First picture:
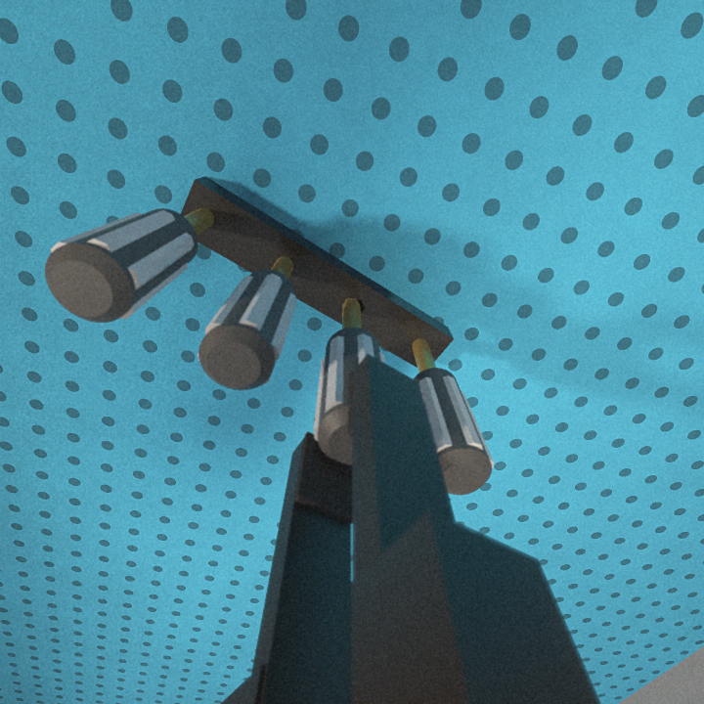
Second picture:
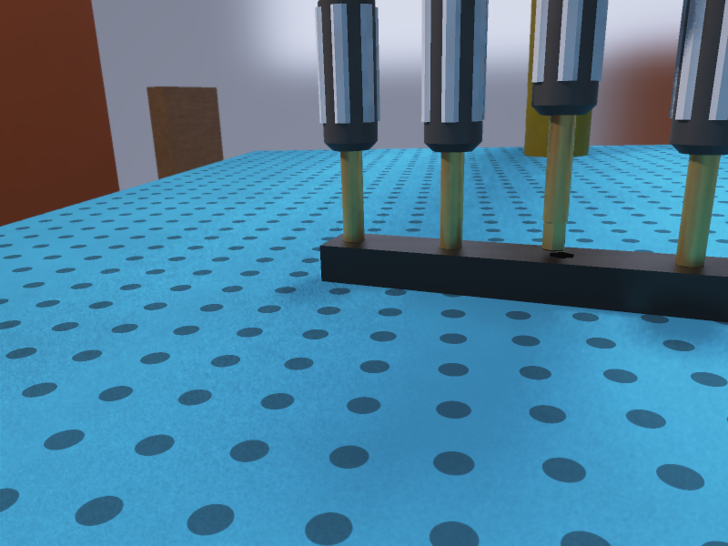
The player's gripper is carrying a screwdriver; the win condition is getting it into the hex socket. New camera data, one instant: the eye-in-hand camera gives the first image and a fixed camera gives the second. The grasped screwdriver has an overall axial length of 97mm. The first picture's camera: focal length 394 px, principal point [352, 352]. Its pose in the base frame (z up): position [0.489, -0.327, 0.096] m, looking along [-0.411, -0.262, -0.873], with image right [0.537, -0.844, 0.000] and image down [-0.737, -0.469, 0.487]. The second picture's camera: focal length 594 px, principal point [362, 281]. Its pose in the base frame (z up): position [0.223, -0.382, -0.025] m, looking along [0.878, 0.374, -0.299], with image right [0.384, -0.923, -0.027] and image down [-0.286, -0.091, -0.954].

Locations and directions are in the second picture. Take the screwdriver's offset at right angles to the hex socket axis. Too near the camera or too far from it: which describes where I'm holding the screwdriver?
Too far from it.
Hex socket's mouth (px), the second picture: [561, 255]
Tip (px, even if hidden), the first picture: [351, 304]
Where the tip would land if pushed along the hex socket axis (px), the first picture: [351, 303]

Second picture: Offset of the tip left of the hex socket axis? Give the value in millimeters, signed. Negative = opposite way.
2.9

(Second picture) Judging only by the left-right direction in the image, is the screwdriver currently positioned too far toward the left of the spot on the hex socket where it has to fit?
Yes
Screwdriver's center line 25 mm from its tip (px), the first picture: [351, 326]
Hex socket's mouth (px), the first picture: [355, 307]
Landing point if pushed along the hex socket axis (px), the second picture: [552, 254]

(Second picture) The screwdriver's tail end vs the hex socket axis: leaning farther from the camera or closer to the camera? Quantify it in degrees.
1° farther

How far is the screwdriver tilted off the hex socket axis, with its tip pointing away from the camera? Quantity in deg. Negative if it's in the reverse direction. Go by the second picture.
-1
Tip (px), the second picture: [553, 249]
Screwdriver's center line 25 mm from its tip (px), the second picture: [558, 175]
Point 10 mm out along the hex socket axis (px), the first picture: [355, 316]
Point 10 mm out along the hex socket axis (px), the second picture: [563, 226]

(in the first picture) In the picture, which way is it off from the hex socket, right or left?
left

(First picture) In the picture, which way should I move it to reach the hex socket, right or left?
right

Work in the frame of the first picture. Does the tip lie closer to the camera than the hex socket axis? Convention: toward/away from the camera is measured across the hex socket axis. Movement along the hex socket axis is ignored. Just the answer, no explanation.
Yes
